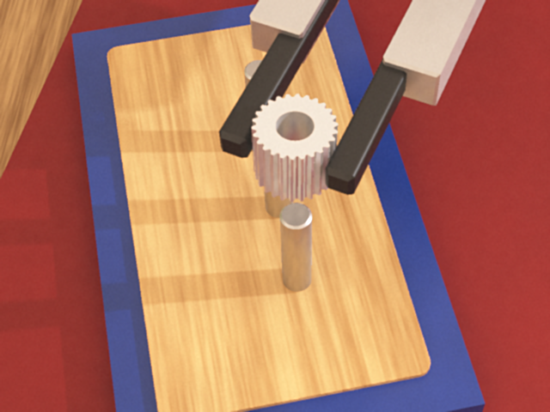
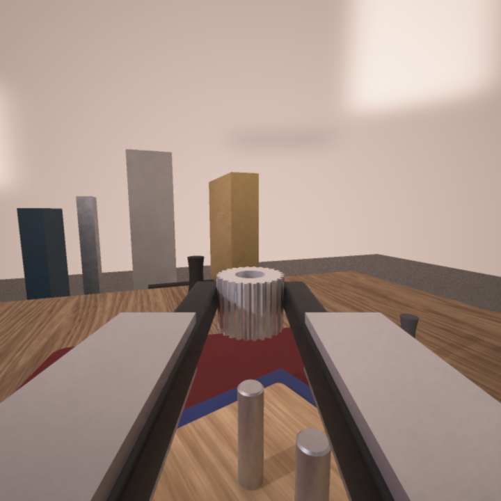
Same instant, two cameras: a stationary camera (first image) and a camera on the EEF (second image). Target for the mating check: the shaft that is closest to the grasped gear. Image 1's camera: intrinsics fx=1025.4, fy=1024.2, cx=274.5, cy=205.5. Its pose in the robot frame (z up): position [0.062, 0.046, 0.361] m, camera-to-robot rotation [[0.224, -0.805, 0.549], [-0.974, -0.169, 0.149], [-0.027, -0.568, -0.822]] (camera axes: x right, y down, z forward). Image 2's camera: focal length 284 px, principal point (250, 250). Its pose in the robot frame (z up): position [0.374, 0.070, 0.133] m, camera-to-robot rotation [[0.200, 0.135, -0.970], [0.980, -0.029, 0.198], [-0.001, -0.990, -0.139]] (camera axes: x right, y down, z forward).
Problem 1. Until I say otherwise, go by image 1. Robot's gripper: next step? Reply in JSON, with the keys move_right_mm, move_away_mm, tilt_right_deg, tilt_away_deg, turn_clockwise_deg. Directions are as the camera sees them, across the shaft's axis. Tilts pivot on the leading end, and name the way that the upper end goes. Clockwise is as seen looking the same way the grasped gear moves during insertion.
{"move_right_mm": 0.1, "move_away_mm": 0.3, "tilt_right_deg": -1, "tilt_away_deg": -2, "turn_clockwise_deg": 0}
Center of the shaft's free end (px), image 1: (295, 214)
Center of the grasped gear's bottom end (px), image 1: (294, 169)
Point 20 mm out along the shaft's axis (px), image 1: (295, 181)
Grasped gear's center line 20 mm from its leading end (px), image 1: (294, 130)
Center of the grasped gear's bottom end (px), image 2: (250, 325)
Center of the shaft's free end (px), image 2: (250, 386)
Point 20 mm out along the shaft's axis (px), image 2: (250, 342)
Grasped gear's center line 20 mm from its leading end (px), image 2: (250, 279)
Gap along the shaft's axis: 27.5 mm
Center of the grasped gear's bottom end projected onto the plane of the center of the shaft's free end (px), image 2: (250, 385)
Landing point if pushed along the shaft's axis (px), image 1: (295, 215)
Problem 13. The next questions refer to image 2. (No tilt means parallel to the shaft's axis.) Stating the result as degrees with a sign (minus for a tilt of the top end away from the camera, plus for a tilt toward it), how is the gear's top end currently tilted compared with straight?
+2°
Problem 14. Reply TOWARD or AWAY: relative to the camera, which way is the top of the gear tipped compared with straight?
TOWARD
